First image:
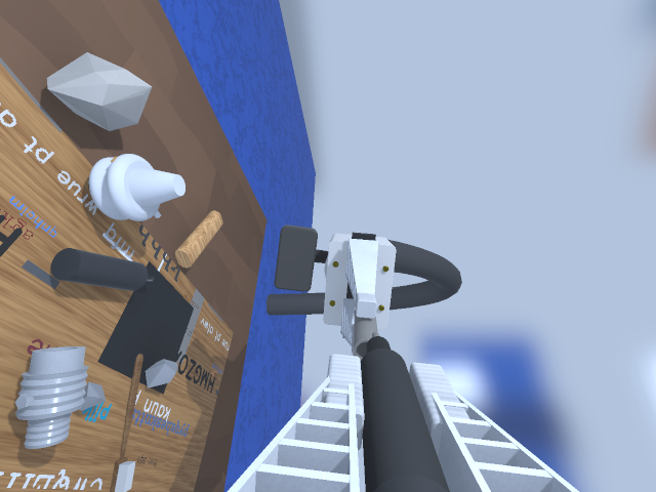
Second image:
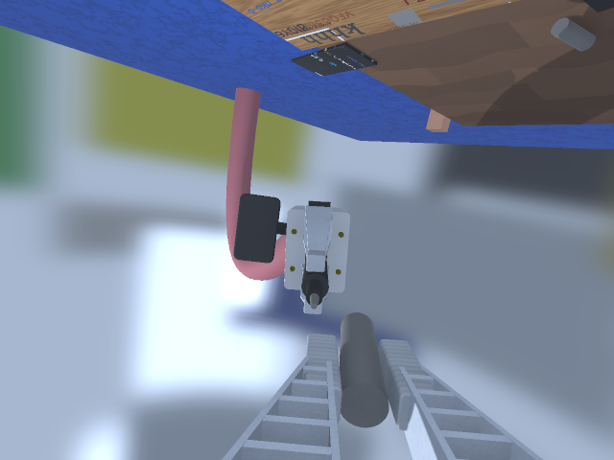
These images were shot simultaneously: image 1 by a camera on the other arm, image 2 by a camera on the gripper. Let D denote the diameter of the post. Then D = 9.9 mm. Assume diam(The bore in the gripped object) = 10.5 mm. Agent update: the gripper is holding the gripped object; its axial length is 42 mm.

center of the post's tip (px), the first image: [375, 335]
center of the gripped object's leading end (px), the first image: [366, 351]
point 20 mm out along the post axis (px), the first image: [372, 317]
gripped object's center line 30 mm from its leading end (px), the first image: [365, 322]
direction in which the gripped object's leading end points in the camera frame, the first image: [-0.10, 0.23, -0.97]
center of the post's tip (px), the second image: [314, 306]
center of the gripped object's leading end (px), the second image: [357, 327]
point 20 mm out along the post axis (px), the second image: [312, 325]
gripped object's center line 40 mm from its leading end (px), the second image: [362, 399]
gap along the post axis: 20.2 mm
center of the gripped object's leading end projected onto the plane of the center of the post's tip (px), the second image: [351, 307]
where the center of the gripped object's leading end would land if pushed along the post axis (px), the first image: [369, 374]
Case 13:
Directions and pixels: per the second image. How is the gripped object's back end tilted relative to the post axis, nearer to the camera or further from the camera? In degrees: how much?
0°
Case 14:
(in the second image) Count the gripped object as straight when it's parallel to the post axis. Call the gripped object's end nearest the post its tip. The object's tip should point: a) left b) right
a
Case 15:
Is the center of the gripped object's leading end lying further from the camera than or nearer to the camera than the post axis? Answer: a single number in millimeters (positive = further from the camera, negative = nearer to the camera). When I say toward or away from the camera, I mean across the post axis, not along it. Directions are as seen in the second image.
+2.2
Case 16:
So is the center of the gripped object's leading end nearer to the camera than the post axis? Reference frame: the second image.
no
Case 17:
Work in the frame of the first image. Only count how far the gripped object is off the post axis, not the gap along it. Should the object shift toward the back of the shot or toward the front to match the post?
Toward the front
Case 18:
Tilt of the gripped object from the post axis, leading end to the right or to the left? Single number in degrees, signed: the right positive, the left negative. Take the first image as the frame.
-2
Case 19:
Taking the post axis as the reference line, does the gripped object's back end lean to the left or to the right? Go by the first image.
right
